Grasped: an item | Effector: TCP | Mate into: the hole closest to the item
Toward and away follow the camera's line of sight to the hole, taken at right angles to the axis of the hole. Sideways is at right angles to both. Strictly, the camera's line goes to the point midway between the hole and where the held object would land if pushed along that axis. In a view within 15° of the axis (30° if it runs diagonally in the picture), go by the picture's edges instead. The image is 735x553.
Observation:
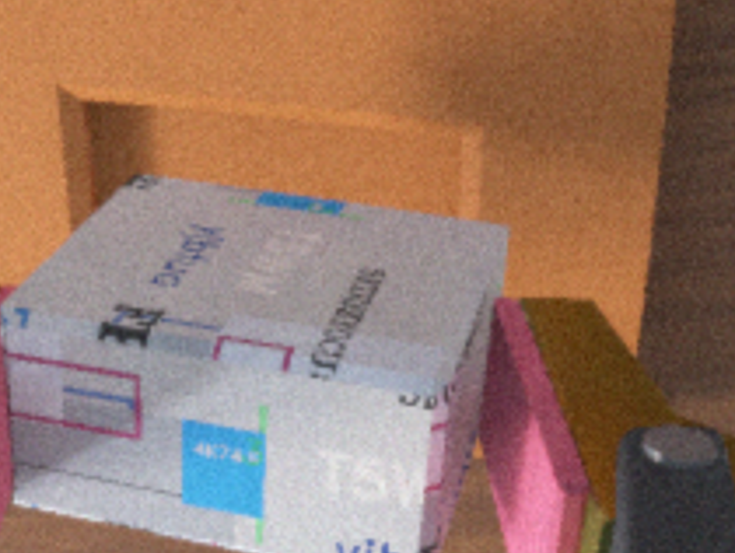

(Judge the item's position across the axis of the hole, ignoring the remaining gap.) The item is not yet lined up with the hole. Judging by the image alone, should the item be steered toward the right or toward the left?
Toward the left

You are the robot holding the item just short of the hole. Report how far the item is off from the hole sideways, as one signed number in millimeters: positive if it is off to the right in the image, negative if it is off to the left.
+6.9 mm

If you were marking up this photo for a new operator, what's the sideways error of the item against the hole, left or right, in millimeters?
Right, 6.9 mm

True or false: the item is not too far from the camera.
True

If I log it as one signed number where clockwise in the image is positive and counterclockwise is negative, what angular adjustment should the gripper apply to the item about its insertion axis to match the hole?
-2°

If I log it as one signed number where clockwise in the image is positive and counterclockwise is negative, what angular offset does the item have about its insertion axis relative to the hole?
2°

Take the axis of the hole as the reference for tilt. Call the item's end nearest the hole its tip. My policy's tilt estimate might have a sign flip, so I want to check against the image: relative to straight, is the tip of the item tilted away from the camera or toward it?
The tip is tilted away from the camera.
